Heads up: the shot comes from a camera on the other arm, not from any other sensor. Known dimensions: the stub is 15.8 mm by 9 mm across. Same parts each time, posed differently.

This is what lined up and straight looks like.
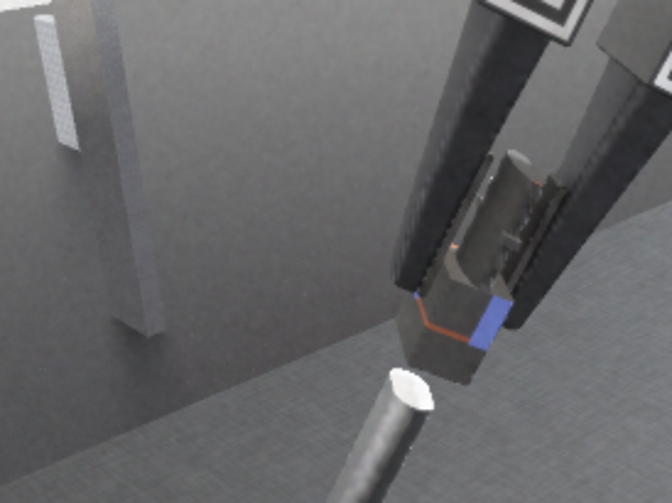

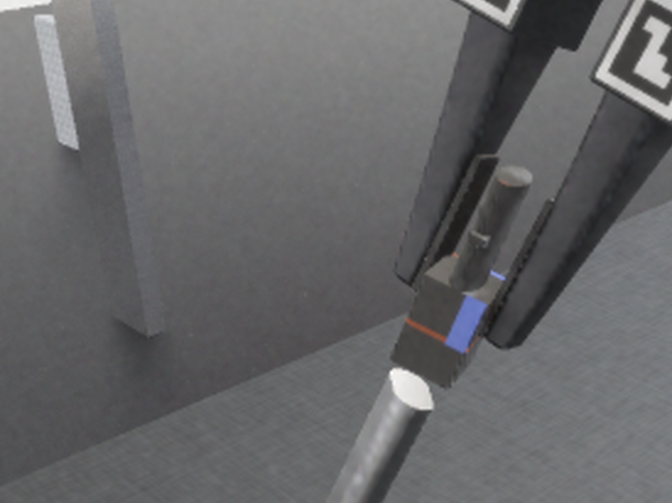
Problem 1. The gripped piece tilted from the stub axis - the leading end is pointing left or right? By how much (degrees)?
right, 3°
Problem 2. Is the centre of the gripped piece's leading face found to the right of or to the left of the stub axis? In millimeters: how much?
right, 1.0 mm
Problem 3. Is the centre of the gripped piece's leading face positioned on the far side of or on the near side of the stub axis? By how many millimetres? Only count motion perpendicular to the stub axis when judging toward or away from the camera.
far side, 4.6 mm
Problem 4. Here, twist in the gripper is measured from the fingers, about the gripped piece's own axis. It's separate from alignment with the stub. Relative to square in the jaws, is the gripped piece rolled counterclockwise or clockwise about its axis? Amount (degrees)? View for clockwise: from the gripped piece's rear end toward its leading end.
counterclockwise, 15°
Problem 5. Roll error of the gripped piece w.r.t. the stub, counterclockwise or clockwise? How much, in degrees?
clockwise, 26°
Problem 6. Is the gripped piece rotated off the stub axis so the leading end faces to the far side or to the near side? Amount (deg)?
far side, 1°
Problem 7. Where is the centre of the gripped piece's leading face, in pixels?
(432, 360)
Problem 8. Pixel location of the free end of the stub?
(411, 389)
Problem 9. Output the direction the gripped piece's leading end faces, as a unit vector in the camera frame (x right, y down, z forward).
[-0.36, 0.77, 0.52]

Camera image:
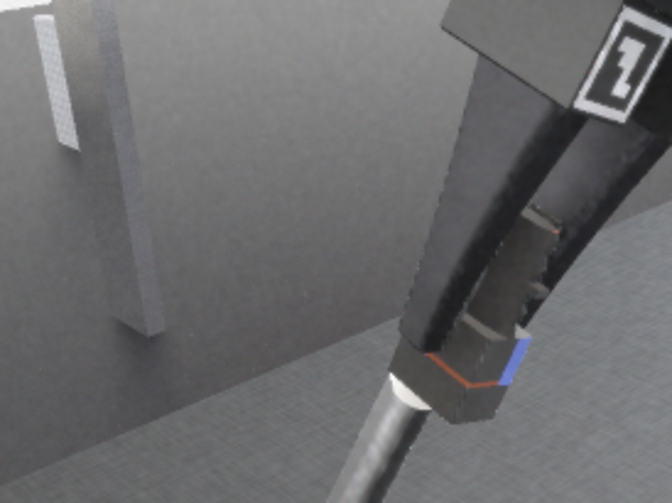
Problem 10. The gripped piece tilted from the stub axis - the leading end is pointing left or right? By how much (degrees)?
right, 4°
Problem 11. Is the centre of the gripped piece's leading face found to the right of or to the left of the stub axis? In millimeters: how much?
right, 5.7 mm
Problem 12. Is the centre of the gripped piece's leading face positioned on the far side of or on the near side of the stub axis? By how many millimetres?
near side, 1.9 mm
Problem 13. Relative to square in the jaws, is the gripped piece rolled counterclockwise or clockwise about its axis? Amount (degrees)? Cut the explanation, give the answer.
0°
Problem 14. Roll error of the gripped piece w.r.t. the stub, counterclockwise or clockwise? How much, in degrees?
counterclockwise, 35°
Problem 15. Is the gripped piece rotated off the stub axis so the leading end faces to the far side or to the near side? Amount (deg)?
far side, 1°
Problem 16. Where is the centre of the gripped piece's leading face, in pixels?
(439, 394)
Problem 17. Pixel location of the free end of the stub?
(411, 389)
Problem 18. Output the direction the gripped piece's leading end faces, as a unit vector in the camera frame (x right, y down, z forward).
[-0.34, 0.78, 0.53]

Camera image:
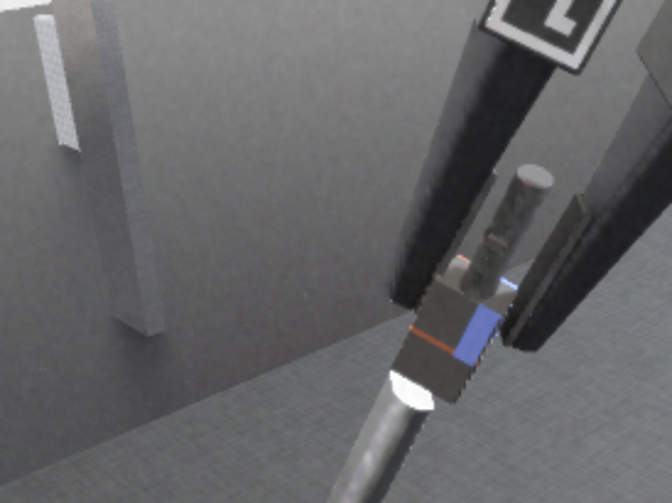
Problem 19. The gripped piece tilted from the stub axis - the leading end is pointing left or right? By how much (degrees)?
0°
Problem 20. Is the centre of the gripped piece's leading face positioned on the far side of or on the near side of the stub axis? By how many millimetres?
near side, 11.7 mm
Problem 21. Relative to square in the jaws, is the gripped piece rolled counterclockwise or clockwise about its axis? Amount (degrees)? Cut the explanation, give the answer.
clockwise, 24°
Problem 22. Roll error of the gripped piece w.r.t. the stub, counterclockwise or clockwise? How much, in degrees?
clockwise, 24°
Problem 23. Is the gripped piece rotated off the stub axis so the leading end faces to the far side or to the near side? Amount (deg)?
0°
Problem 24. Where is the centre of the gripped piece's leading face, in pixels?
(434, 371)
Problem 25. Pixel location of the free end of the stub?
(411, 389)
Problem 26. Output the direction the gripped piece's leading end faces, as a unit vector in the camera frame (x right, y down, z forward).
[-0.41, 0.76, 0.51]

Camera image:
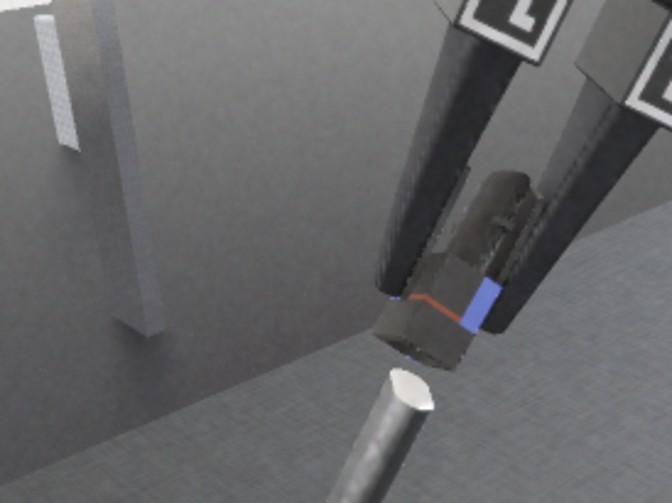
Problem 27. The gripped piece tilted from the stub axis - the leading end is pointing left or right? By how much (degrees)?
left, 2°
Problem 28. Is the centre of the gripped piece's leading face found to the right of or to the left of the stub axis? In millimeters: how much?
left, 3.6 mm
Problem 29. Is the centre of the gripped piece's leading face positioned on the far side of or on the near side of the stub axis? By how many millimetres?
far side, 3.6 mm
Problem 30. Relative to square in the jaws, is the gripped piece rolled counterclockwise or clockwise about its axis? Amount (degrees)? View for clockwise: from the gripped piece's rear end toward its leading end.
counterclockwise, 3°
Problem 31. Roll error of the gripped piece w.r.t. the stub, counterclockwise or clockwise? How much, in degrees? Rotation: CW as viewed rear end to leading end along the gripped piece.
0°
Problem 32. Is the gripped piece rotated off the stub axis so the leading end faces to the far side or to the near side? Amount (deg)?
near side, 29°
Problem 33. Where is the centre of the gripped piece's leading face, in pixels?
(411, 352)
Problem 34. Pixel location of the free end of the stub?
(411, 389)
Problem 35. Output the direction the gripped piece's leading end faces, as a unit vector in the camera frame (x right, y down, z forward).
[-0.49, 0.87, 0.03]

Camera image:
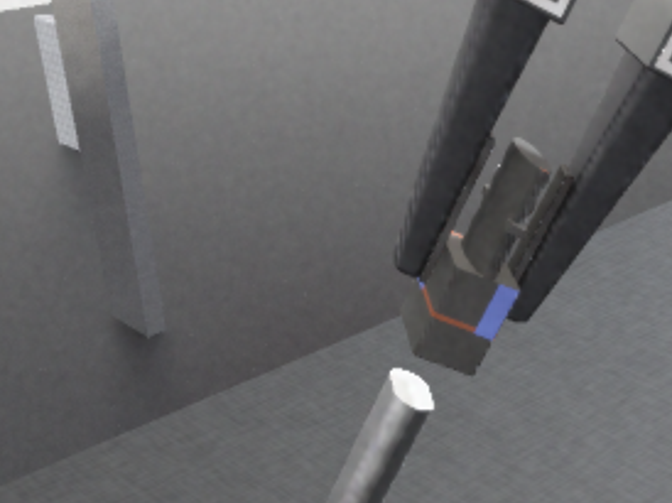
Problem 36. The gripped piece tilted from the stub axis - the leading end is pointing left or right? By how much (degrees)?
0°
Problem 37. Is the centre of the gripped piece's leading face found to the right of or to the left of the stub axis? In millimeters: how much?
right, 0.1 mm
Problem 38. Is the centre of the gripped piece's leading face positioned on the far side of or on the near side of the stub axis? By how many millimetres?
far side, 0.1 mm
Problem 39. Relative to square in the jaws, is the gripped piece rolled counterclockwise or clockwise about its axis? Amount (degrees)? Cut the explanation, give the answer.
counterclockwise, 8°
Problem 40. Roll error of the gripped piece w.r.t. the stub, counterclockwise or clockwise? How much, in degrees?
0°
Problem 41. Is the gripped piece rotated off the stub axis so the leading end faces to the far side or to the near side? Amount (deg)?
0°
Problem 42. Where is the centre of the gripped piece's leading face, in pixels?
(435, 342)
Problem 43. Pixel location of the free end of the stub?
(411, 389)
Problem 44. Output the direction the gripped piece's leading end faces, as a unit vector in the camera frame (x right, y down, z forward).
[-0.41, 0.76, 0.51]

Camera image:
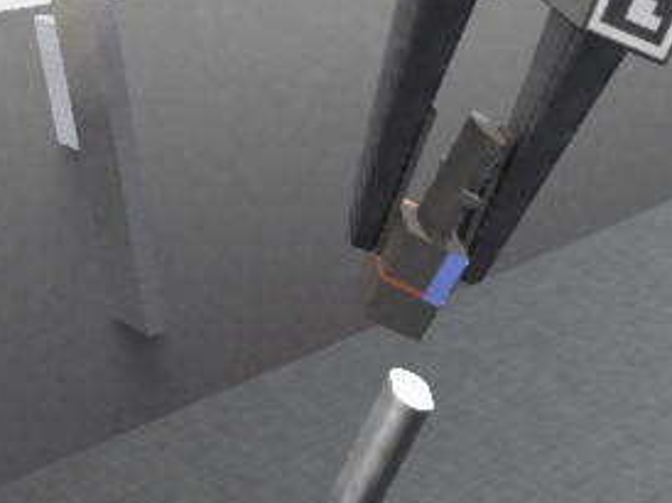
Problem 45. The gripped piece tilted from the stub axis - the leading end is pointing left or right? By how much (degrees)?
left, 4°
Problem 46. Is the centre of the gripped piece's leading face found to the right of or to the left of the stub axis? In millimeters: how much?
left, 12.4 mm
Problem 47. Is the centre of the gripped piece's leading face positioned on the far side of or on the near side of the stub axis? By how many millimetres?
far side, 5.9 mm
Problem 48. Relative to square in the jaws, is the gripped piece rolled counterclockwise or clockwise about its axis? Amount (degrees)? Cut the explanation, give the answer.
0°
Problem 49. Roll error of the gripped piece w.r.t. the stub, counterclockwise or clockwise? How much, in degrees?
0°
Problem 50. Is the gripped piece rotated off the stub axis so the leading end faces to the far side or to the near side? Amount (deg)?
near side, 1°
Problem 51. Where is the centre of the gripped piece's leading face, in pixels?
(385, 308)
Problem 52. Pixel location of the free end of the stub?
(411, 389)
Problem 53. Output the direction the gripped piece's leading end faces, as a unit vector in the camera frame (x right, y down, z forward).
[-0.48, 0.73, 0.48]
